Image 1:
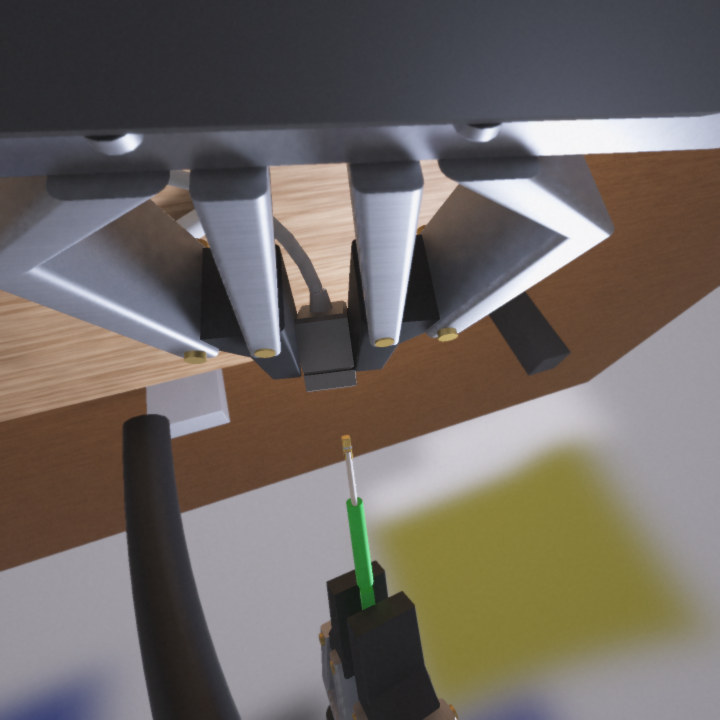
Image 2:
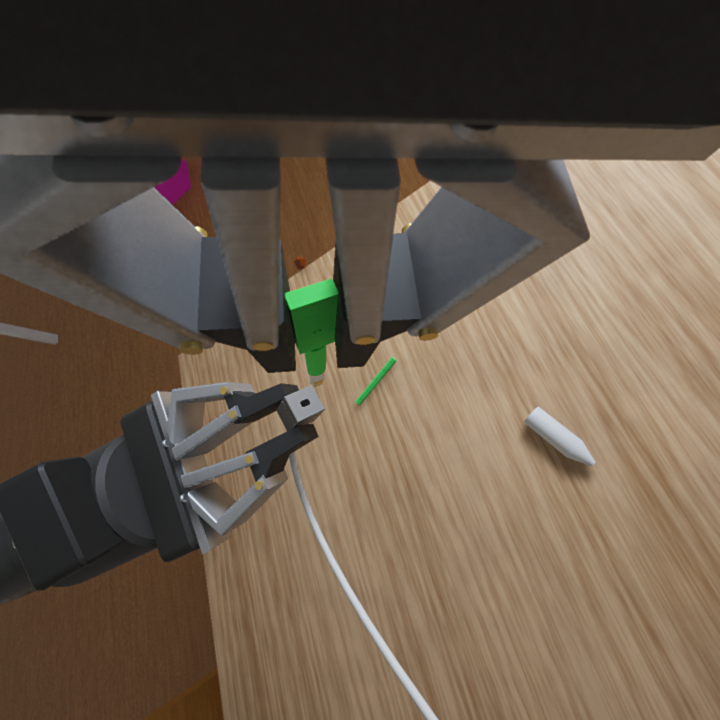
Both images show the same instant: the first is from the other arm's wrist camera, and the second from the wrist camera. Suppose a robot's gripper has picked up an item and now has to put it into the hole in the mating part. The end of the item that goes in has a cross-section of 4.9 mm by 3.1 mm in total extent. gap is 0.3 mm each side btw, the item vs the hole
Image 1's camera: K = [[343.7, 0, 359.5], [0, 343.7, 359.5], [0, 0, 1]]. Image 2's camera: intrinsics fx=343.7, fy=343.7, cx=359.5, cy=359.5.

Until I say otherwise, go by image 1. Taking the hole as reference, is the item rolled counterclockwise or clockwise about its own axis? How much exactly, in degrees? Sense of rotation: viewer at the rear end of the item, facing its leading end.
Hard to tell from this view: somewhere between 30 deg clockwise and 2 deg clockwise. I'd look again from closer, or from another side.
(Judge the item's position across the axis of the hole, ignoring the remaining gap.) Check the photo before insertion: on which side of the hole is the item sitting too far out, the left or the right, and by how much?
The right, 1.2 mm
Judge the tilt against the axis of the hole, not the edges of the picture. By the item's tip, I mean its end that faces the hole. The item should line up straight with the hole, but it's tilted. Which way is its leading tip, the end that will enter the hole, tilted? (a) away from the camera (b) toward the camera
a
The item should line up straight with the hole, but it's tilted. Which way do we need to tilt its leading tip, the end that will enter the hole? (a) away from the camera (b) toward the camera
b
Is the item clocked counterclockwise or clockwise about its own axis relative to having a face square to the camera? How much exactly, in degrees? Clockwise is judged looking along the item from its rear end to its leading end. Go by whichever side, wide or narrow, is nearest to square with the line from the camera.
Hard to tell from this view: probably between 9 deg clockwise and 27 deg counterclockwise. I'd look again from closer, or from another side.
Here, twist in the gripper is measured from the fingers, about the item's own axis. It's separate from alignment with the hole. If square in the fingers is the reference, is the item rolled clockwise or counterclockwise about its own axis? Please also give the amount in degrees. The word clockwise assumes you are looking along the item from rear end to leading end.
Hard to tell from this view: probably between 7 deg clockwise and 21 deg counterclockwise. A closer look or another angle would help.
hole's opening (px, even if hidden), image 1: x=332, y=376
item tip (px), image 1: x=345, y=437
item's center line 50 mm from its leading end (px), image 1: x=362, y=565
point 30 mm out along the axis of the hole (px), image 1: x=344, y=447
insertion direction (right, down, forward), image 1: [-0.12, -0.91, -0.40]
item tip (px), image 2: x=317, y=383
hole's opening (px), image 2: x=305, y=402
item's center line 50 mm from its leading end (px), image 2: x=315, y=348
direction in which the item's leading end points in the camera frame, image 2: [-0.10, 0.31, 0.95]
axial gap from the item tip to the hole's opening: 2.54 cm
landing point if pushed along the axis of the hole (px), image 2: x=304, y=401
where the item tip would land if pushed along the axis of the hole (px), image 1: x=335, y=376
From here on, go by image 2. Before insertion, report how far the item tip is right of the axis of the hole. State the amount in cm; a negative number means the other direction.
-0.07
